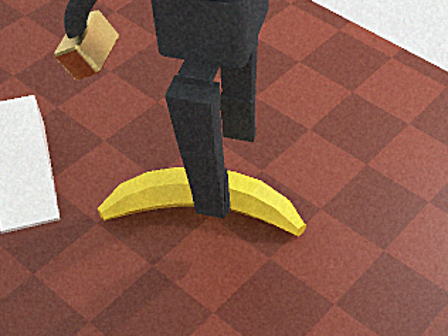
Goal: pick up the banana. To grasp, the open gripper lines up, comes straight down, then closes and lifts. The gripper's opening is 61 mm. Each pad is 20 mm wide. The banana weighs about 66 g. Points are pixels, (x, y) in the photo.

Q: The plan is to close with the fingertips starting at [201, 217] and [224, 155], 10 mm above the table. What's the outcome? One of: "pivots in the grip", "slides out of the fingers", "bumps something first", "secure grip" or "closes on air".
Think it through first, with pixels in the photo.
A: Way in: clear.
The fingers overlap it by 16 mm from their tips.
Width at the pads: 31 mm
Once gripped, the pads press on it about 5° from head-on.
Weight: about 66 g
Center of mass: [203, 194], 6 mm horizontally from the middle of where it's gripped
The pads can hold that.
Answer: secure grip
